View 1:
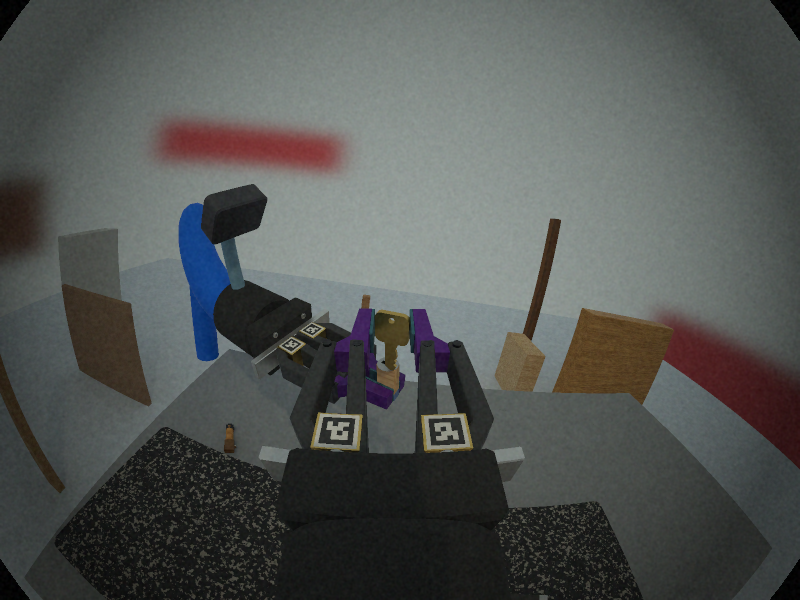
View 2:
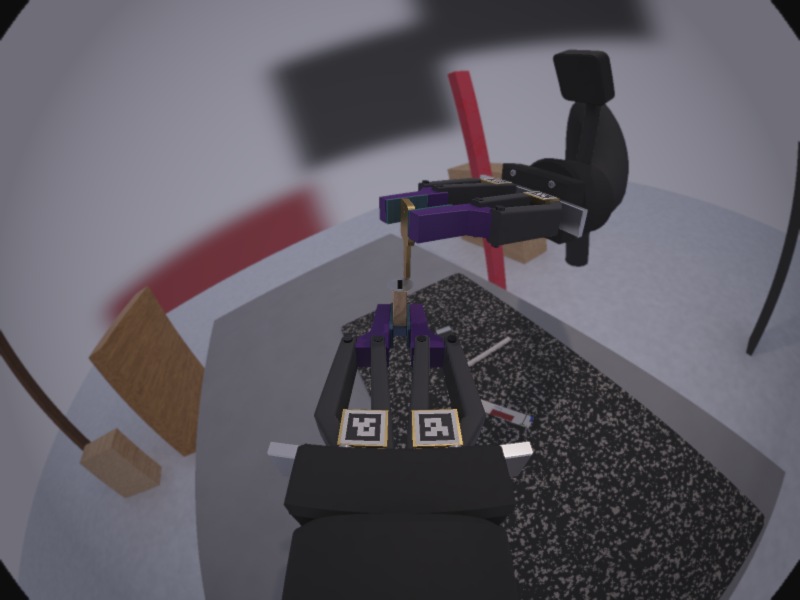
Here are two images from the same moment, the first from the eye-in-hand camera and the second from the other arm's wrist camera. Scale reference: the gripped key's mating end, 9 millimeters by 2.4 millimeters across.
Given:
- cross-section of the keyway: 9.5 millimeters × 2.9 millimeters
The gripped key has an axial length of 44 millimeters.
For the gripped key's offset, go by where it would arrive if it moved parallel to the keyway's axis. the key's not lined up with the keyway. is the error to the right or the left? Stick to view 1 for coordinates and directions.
to the right
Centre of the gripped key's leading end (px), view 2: [406, 278]

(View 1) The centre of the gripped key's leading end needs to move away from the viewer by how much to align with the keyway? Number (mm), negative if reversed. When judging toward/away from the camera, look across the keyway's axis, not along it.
5.7

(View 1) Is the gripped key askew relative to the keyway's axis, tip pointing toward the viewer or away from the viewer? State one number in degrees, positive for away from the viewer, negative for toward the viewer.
0

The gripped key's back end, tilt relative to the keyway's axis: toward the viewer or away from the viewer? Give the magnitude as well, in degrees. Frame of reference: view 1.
0°
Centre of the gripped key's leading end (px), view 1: [391, 368]

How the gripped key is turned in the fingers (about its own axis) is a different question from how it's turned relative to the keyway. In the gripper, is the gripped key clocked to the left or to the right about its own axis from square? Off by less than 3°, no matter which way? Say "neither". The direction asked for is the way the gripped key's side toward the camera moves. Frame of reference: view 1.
Left
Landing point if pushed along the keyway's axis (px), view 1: [391, 369]
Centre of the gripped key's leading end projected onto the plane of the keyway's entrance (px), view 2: [406, 279]
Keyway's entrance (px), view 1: [387, 363]
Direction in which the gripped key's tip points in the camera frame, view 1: [-0.02, 0.87, 0.50]
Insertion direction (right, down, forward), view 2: [0.00, 0.83, 0.56]
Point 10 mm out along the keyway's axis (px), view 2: [399, 268]
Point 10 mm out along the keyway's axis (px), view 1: [387, 352]
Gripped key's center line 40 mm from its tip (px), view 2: [407, 209]

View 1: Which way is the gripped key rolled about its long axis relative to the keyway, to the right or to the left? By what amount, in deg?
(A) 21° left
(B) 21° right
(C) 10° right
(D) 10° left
C

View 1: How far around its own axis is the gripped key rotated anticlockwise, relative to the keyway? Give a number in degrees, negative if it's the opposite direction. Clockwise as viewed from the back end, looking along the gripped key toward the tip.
10
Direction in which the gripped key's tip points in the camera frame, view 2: [0.00, 0.83, 0.55]
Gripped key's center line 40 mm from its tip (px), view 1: [392, 319]
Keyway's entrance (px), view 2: [399, 284]

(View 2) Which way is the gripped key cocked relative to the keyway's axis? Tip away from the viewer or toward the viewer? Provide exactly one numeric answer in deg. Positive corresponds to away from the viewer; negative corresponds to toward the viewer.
0
